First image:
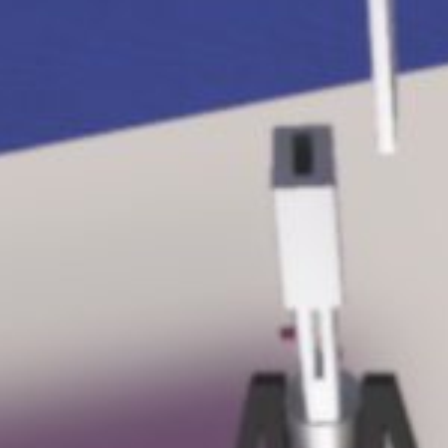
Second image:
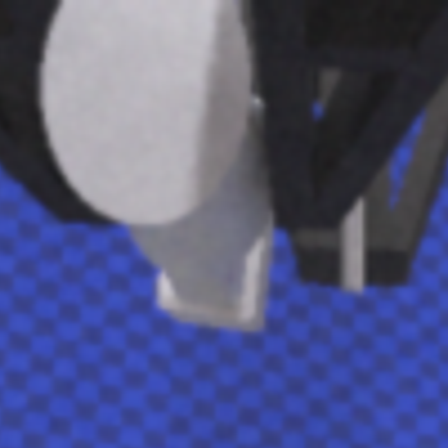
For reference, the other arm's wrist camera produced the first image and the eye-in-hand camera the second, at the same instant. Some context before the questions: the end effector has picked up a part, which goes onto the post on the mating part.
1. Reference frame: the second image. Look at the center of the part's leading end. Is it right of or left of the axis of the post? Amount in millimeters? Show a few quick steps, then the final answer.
Leading end at [229, 228], post at [352, 231]
Gap along the axis ≈ 3.2 mm
Pushed straight on, it lands at [231, 227]
Its miss has a component of 121.6 px left
Scale that way ≈ 11.8 px/mm
Offset = 121.6 / 11.8 = 10.3 mm
So: 10.3 mm left
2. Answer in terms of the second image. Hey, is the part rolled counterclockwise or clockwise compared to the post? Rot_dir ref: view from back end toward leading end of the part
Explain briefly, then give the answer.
Across its leading end, its midline runs from [184, 222] to [273, 235]
Matched to the post, that would run from [184, 227] to [273, 230]
So it's rolled about 6° clockwise
So: clockwise
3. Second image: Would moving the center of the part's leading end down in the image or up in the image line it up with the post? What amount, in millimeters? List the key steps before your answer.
Leading end at [229, 228], post at [352, 231]
Gap along the axis ≈ 3.2 mm
Pushed straight on, it lands at [231, 227]
Its miss has a component of 4.1 px up in the image
Scale that way ≈ 12.62 px/mm
Offset = 4.1 / 12.62 = 0.3 mm
So: 0.3 mm down
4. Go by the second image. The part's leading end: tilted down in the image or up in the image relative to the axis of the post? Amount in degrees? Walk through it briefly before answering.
Leading end at [229, 228]
50 mm back along its center line: [180, 144]
If it were straight, that would be at [183, 251]
The difference has a component of 107.0 px up in the image
At about 17.35 px/mm, that's 107.0 / 17.35 = 6.2 mm
Its back end leans asin(6.2 / 50) = 7° that way, so its leading end points down in the image
So: 7 degrees down
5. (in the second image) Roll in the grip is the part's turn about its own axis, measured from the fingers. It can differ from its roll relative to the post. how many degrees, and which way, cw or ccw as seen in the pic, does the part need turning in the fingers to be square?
6° ccw
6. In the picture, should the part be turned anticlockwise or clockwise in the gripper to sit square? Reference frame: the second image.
anticlockwise
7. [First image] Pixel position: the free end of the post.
[388, 130]
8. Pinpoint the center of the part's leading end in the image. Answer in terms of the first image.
[302, 153]
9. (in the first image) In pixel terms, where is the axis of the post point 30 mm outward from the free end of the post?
[399, 324]
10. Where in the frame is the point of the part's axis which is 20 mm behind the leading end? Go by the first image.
[314, 296]
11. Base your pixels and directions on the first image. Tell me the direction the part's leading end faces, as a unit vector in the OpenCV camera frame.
[0.00, -0.78, -0.63]
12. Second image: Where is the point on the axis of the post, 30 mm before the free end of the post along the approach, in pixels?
[350, 244]
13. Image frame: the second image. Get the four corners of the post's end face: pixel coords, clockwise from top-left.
[346, 170], [361, 171], [359, 291], [344, 291]
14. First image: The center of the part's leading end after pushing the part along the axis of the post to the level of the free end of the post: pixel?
[300, 130]
